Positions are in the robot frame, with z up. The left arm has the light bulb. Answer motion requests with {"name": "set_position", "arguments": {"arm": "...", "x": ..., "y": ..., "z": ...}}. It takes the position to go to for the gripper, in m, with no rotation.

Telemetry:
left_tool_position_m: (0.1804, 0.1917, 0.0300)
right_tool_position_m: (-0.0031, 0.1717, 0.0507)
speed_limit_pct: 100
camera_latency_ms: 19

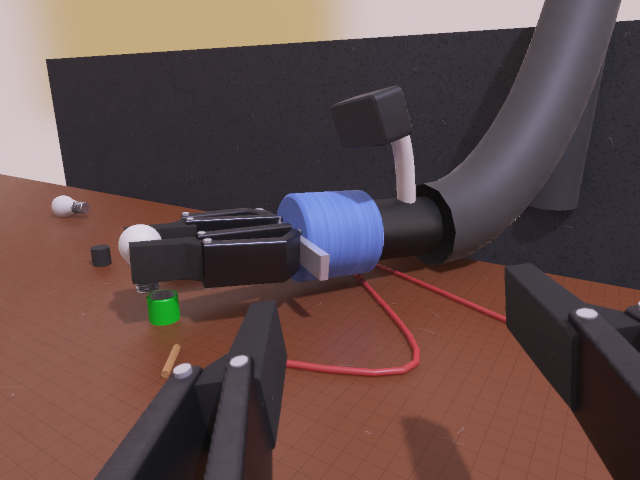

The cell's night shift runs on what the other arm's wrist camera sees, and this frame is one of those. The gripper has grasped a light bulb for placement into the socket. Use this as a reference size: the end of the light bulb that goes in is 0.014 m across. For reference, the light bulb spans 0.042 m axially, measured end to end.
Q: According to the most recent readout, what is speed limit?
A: 100%

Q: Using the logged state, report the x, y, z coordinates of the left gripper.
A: (0.1804, 0.1917, 0.0300)
